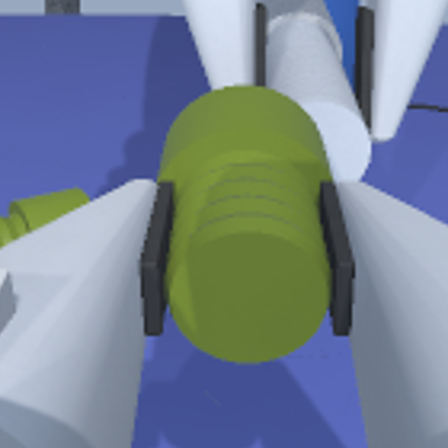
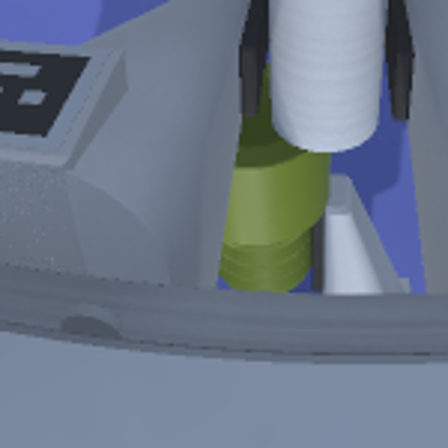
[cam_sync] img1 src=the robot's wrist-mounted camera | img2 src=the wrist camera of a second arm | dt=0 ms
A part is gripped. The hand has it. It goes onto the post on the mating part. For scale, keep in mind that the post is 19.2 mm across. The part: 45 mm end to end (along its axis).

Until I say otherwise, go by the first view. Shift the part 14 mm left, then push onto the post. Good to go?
Not yet. That move goes the wrong way. Move the part 14 mm right. Then slide it straight on.
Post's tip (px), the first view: [319, 151]
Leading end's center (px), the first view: [244, 161]
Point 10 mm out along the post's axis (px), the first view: [324, 174]
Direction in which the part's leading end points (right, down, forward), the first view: [-0.10, -0.36, 0.93]
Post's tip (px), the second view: [324, 115]
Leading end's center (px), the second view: [249, 110]
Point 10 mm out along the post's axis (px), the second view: [323, 154]
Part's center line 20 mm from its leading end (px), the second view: [256, 184]
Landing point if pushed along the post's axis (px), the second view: [249, 106]
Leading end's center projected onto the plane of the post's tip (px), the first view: [244, 159]
